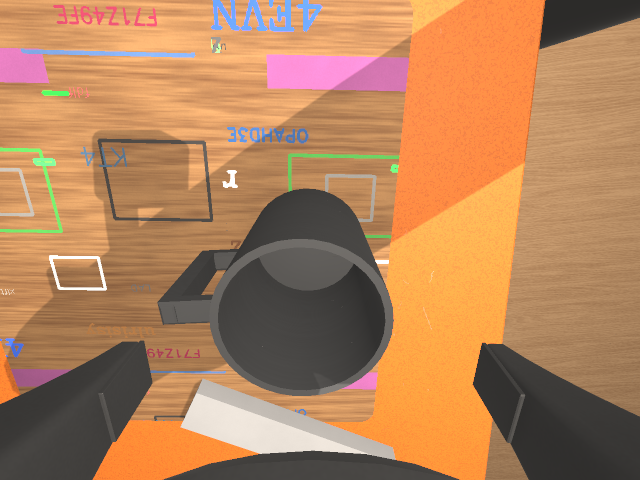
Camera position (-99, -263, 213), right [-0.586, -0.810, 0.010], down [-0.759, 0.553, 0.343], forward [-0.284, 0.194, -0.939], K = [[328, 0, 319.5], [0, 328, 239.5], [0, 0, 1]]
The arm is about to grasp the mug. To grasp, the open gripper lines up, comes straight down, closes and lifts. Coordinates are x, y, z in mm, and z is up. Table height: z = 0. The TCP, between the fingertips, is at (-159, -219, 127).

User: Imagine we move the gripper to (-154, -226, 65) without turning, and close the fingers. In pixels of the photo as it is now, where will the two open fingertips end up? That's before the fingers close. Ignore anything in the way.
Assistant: (211, 262) and (428, 264)

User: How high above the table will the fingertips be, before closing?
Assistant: 65 mm

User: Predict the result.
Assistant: It's held firmly, and lifts cleanly.

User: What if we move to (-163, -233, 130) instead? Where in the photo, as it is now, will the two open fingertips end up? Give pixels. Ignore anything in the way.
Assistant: (186, 355) and (529, 357)

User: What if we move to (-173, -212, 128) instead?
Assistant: (163, 402) and (478, 403)

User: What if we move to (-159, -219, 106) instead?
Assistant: (174, 325) and (452, 327)

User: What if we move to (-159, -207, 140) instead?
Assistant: (96, 414) and (460, 415)
